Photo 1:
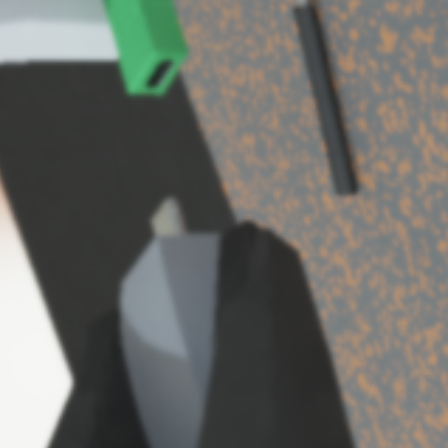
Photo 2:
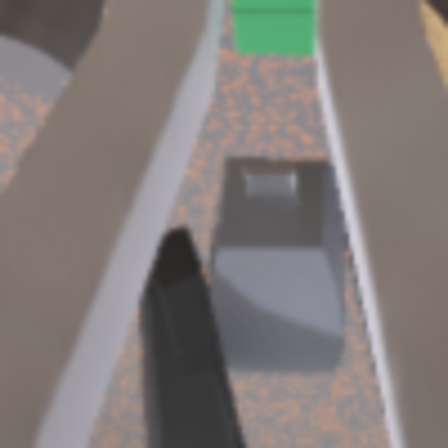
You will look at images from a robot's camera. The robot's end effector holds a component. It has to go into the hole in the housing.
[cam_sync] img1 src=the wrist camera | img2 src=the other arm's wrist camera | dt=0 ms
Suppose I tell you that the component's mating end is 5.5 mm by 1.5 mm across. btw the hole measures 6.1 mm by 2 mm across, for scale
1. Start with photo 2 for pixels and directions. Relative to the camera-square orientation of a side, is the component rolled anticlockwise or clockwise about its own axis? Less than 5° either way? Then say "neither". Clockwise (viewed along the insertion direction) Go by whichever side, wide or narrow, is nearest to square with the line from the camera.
anticlockwise

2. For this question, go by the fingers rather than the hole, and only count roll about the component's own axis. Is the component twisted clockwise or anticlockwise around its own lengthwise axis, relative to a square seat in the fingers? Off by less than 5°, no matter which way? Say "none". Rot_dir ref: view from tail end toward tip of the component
anticlockwise

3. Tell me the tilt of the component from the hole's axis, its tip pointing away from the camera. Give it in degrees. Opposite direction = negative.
0.0

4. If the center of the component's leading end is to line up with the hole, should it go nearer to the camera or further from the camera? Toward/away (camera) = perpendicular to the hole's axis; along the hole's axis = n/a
further

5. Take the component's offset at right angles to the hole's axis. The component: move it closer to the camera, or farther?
Farther

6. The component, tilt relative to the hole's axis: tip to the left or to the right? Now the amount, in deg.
0.0°

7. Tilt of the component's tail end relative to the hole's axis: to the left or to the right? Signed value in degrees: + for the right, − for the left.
0.0

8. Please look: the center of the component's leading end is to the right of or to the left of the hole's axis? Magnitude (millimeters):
left, 2.8 mm

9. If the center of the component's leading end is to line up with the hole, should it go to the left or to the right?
right
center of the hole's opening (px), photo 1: (159, 74)
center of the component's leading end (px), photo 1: (164, 210)
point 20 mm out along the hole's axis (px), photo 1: (201, 209)
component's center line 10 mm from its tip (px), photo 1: (186, 283)
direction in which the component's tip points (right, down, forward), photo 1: [-0.28, -0.80, 0.53]
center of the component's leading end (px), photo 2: (270, 169)
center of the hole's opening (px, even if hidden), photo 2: (284, 34)
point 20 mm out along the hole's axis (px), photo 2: (294, 144)
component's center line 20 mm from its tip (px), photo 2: (280, 263)
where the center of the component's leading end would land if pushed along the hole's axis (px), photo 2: (258, 66)
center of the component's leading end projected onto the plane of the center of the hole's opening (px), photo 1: (127, 84)
